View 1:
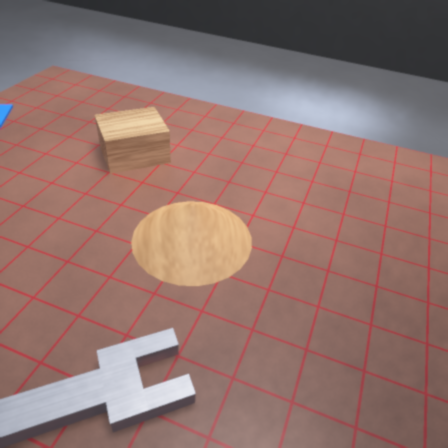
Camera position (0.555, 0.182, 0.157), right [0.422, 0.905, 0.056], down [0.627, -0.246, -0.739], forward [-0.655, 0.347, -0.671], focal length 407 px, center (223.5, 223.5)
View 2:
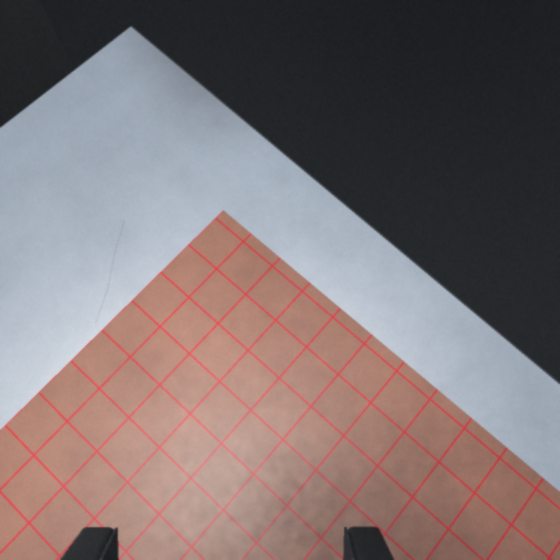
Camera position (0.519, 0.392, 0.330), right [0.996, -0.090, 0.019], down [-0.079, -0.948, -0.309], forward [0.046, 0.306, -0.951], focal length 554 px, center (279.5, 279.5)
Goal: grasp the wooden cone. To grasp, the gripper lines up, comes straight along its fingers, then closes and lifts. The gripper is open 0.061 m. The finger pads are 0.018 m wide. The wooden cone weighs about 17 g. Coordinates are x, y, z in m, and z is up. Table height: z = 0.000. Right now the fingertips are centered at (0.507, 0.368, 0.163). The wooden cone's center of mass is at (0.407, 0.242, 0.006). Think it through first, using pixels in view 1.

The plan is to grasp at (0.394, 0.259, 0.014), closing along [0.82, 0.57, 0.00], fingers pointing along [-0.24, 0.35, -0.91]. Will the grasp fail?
Open fingertips: (168, 180) and (260, 219)
Their height above the table: 0.014 m
Way in: clear.
The fingers overlap it by 0.009 m from their tips.
They meet a corner or a slope.
That's too steep for friction to hold.
Answer: Yes.
